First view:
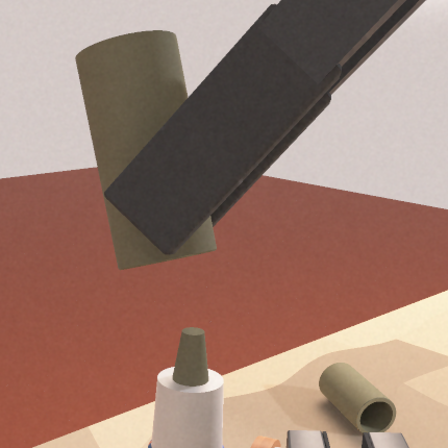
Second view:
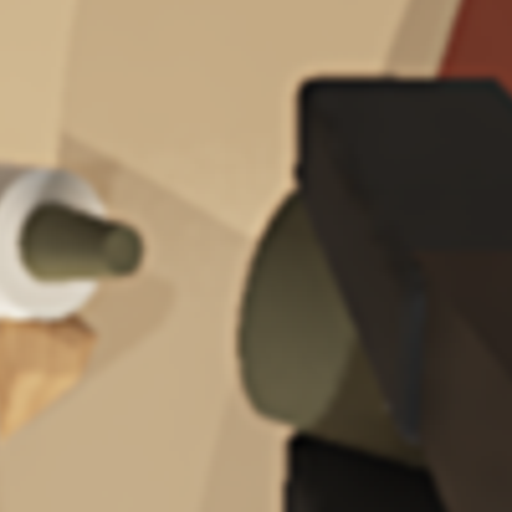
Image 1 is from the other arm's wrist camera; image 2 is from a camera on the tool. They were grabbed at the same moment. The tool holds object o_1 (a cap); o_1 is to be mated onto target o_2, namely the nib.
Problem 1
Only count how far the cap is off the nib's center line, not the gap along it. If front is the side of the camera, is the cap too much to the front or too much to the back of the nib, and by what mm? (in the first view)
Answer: Too much to the back, 5 mm.
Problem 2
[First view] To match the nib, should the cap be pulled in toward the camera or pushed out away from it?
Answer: Pulled in
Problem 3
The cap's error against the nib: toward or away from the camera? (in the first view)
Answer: Away
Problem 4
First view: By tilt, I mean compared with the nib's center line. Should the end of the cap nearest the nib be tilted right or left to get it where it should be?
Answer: left
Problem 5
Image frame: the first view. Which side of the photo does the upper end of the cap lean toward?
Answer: The left.
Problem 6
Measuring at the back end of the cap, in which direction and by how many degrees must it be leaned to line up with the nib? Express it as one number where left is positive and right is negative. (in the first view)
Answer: -14°
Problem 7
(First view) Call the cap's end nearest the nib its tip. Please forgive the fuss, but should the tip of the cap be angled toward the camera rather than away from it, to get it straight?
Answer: No
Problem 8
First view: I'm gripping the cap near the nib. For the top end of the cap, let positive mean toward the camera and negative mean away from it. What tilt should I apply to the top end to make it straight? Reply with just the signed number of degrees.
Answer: 15
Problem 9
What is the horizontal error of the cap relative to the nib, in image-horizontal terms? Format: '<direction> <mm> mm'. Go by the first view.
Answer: left 6 mm
